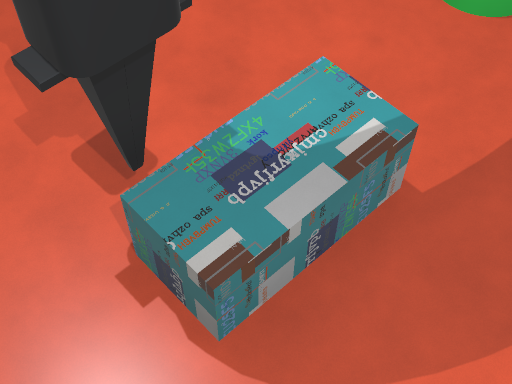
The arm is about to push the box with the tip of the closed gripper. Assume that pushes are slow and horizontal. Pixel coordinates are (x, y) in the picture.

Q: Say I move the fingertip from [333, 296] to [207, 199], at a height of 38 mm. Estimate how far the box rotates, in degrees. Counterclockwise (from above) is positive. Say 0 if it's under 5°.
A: -34
